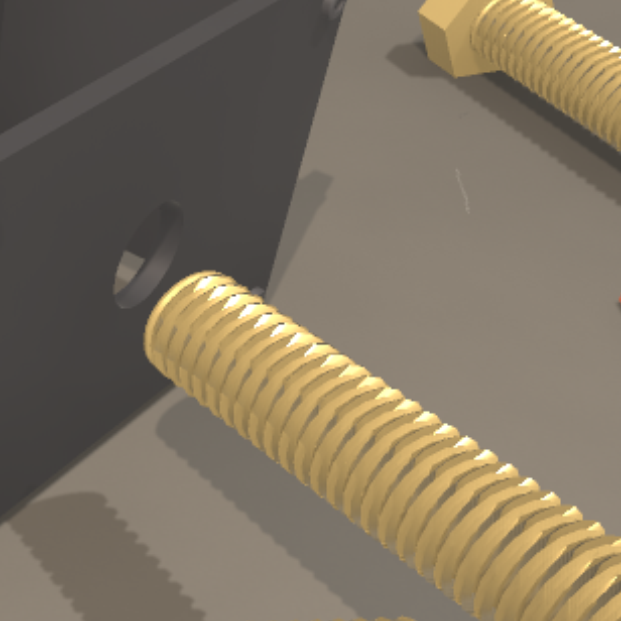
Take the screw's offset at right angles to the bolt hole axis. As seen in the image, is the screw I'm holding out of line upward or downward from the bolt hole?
downward
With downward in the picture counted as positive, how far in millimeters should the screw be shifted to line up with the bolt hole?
-5.7 mm
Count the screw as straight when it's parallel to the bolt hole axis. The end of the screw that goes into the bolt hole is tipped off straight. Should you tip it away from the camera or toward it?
toward
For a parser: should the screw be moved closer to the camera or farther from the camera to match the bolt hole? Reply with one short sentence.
It should be moved farther from the camera.
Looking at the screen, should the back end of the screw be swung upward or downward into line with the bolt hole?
upward
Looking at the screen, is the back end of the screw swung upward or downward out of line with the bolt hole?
downward
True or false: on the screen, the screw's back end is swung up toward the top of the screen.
False
